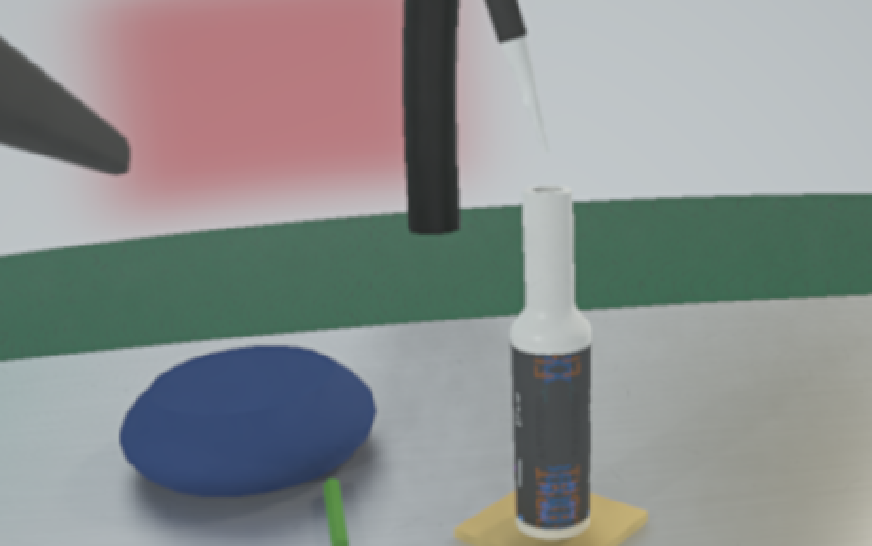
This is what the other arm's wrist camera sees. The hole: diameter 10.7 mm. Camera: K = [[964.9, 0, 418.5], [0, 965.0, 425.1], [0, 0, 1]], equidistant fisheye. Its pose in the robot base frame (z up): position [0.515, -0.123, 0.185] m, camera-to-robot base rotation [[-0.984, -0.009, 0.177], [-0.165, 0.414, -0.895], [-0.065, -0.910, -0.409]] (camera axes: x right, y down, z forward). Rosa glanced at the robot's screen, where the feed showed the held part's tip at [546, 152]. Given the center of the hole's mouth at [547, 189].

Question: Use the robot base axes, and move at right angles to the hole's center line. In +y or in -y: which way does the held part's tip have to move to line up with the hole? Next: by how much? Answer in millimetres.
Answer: Unclear from this view: somewhere between 2.0 mm -y and 12.0 mm +y. A closer look or another angle would help.
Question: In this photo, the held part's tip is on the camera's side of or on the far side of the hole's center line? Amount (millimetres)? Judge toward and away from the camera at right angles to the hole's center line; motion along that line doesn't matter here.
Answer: Hard to tell from this view: somewhere between 7.0 mm to the camera's side and 8.0 mm to the far side. A closer look or another angle would help.
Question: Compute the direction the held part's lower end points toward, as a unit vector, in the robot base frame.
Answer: [-0.24, 0.03, -0.97]
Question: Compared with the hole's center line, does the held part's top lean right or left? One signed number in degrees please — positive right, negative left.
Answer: -14
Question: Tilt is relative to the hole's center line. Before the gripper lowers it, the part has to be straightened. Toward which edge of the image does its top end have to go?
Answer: Right
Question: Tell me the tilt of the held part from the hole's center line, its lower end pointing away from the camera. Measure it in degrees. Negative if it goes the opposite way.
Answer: -2
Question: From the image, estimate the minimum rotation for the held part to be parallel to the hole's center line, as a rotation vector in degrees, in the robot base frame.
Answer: [-2, -14, 0]
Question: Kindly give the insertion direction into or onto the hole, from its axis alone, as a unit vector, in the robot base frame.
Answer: [0.00, 0.00, -1.00]
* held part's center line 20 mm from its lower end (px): [529, 93]
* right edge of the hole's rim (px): [563, 189]
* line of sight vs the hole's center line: 80°
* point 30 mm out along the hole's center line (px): [544, 98]
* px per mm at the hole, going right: 3.1
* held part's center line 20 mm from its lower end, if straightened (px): [544, 91]
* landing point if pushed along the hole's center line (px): [547, 188]
